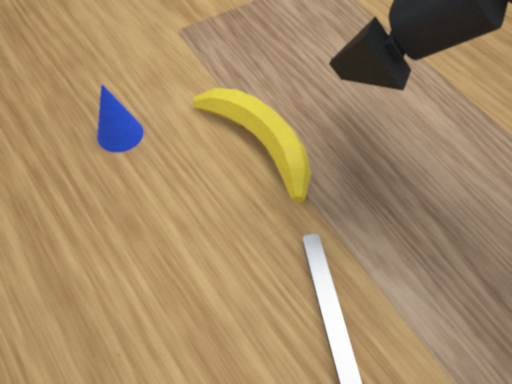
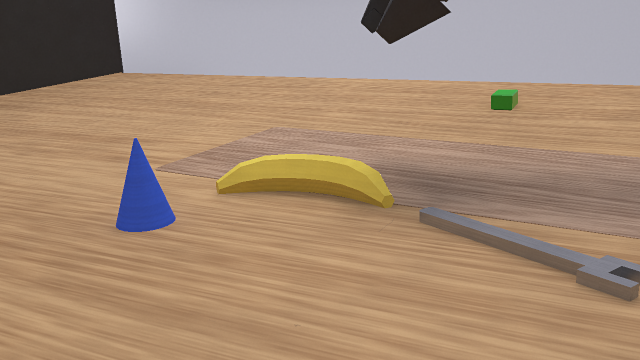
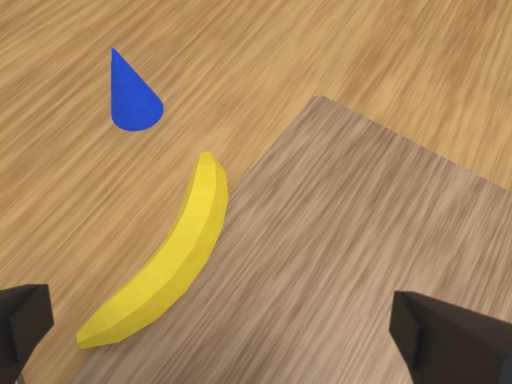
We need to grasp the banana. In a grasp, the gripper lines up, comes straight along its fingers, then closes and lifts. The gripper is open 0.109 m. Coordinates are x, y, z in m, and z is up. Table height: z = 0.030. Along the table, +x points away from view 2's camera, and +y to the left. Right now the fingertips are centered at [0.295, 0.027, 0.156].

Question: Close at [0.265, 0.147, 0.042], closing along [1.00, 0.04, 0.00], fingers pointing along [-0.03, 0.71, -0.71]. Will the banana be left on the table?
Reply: No
